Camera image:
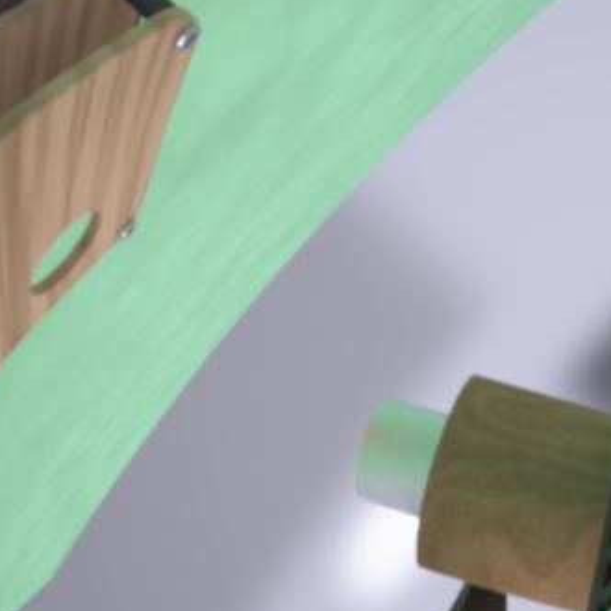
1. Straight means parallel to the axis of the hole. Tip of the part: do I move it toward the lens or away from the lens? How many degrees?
Toward the lens, 27°
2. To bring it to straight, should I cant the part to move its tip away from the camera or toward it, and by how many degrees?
Tip toward the camera, 27°
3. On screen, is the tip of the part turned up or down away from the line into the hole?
down
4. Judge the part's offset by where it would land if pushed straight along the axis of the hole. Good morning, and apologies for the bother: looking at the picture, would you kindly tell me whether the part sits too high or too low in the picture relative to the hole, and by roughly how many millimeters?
Too high, by 11.1 mm
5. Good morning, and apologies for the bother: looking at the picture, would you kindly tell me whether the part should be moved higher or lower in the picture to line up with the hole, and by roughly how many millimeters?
Lower, by 11.1 mm
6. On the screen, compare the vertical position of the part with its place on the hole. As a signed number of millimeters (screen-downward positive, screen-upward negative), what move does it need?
+11.1 mm
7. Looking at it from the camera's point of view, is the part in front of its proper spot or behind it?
front
